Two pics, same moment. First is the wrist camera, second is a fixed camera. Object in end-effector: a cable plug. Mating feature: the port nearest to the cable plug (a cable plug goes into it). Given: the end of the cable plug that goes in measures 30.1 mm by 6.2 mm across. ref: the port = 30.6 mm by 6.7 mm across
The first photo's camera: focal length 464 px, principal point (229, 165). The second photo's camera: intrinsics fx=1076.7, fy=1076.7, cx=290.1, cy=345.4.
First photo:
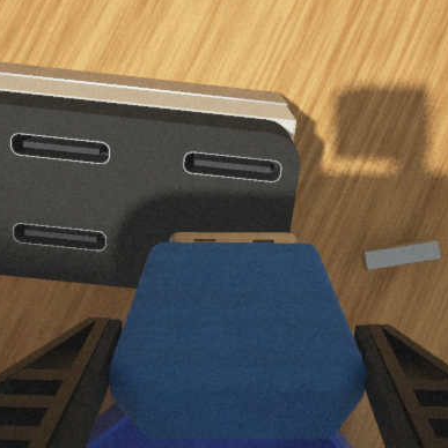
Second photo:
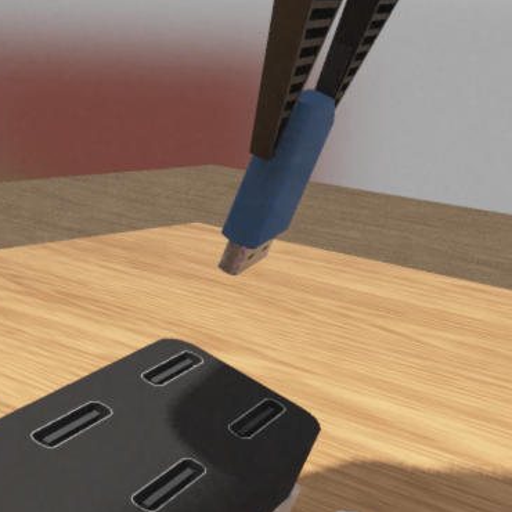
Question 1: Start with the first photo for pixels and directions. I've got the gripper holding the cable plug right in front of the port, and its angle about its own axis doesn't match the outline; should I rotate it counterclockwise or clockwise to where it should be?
Rotate it 6° clockwise.
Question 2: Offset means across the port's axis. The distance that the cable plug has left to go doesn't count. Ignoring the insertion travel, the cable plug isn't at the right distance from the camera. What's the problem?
It's too far from the camera.
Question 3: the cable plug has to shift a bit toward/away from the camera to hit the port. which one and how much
toward, 7.2 mm
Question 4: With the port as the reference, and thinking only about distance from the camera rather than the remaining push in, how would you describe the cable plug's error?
Further from the camera than the target
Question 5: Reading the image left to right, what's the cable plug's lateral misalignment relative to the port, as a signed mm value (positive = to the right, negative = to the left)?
+0.7 mm
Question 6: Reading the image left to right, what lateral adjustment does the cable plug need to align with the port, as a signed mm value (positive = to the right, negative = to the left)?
-0.7 mm
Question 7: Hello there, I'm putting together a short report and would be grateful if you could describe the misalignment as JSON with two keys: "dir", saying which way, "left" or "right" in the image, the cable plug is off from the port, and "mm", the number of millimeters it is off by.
{"dir": "right", "mm": 0.7}
